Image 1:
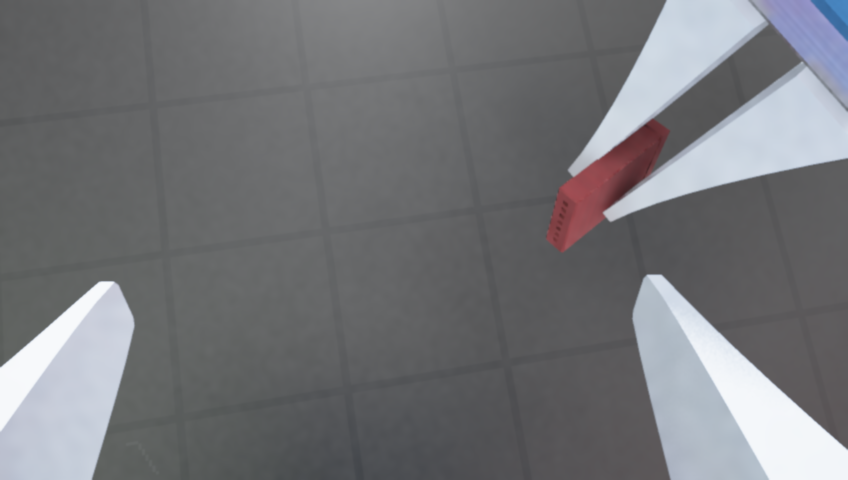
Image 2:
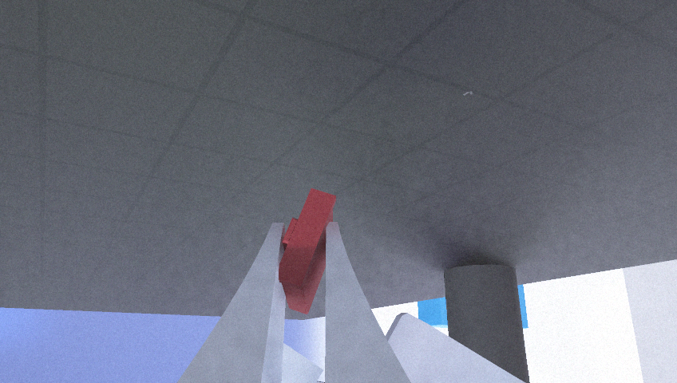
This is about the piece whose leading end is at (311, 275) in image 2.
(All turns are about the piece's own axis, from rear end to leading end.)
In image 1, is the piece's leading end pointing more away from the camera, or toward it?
Toward
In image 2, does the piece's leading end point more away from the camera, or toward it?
Away
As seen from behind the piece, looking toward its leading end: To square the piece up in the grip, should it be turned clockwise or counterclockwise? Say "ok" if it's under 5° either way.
Counterclockwise
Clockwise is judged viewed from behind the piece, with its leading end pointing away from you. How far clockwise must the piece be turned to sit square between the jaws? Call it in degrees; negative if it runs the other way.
-20
